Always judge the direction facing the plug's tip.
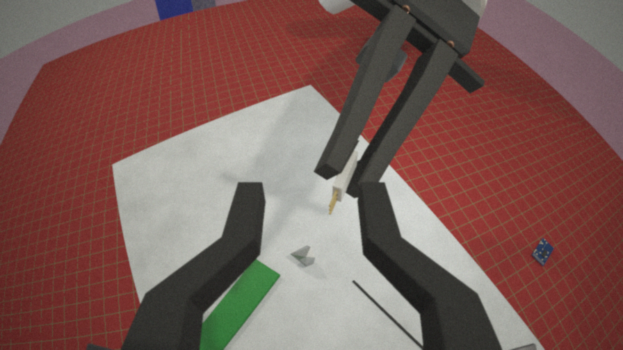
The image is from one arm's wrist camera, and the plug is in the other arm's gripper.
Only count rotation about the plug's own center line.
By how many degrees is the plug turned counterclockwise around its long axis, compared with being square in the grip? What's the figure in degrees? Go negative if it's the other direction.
27
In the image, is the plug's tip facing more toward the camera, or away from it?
toward
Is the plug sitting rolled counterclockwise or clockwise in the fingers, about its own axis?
counterclockwise
